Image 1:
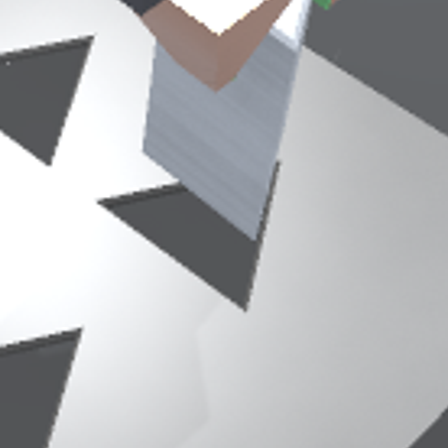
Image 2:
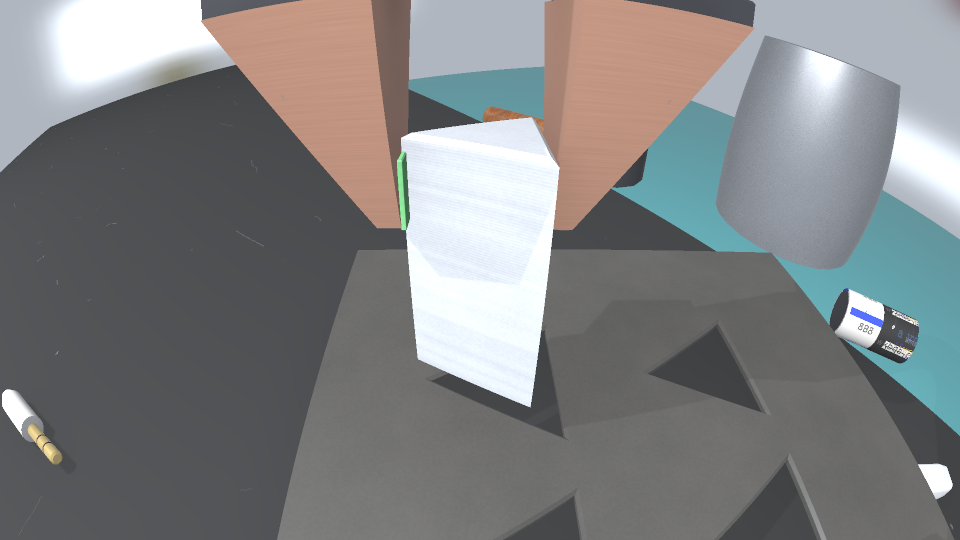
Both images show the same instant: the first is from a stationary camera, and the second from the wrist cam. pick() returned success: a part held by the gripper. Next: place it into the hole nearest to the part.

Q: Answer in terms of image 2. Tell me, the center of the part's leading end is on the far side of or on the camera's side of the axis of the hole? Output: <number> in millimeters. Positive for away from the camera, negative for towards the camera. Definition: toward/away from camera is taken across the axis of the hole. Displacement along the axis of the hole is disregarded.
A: -2.5
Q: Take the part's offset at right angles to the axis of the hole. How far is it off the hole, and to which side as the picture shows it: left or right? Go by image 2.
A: 7.6 mm to the left
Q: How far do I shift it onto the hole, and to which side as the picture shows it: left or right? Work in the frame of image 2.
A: 7.6 mm to the right
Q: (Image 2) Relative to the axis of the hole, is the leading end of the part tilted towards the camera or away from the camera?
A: towards
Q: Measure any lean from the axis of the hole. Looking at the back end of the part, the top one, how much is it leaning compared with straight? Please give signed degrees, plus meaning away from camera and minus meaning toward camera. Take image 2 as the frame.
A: +3.3°
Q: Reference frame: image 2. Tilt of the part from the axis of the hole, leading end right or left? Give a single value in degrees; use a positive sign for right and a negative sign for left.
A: 0.3
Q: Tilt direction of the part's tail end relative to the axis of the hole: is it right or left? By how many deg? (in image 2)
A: left, 0.3 degrees
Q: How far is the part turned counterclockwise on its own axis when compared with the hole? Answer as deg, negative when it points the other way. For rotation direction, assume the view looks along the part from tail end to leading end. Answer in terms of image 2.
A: -1.2
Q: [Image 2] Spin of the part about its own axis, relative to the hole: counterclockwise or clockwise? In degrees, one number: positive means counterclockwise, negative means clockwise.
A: -1.2
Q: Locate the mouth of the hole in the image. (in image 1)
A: [207, 222]
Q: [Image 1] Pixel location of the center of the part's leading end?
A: [226, 175]
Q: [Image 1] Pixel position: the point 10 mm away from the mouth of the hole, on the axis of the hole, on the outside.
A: [209, 194]
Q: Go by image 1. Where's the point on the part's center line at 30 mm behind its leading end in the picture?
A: [242, 90]
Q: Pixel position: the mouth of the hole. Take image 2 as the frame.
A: [514, 377]
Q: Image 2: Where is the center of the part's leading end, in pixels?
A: [489, 363]
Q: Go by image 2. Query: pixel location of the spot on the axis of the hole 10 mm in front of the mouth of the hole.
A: [516, 355]
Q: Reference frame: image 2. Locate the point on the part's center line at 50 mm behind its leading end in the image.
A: [495, 199]
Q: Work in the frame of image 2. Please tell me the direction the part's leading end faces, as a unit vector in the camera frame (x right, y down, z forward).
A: [-0.02, 0.83, 0.55]
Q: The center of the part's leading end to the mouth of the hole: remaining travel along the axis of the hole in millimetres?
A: 8.8 mm
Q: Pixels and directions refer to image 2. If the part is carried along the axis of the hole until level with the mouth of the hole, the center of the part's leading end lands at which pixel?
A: [488, 382]
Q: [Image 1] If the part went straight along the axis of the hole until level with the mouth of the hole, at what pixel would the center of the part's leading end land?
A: [223, 200]
